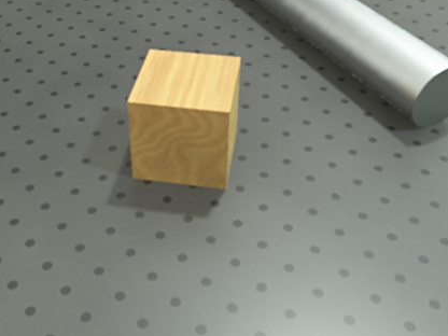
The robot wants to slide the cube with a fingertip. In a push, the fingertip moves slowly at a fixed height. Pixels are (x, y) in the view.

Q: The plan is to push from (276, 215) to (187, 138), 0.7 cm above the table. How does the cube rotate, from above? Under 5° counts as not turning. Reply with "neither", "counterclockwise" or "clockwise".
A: neither
